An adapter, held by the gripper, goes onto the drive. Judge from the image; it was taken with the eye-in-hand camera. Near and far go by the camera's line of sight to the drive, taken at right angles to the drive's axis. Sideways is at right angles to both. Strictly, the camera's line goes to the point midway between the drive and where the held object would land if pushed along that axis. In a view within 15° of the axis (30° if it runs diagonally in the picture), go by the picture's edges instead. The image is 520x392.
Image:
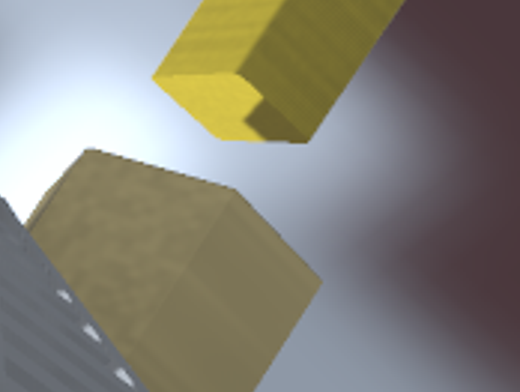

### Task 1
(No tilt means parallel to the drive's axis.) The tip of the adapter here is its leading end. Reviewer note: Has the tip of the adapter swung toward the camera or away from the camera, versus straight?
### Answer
The tip has swung 7° away from the camera.
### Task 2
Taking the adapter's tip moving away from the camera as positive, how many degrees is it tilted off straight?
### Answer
7°
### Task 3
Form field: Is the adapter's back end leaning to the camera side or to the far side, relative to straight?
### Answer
The back end leans 7° to the camera side.
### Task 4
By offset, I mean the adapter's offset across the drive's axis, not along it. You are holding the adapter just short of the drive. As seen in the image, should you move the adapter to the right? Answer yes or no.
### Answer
No
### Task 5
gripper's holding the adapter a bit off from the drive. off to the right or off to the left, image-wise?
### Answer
to the right
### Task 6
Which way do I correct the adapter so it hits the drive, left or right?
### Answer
left
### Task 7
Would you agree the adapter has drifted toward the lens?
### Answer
Yes
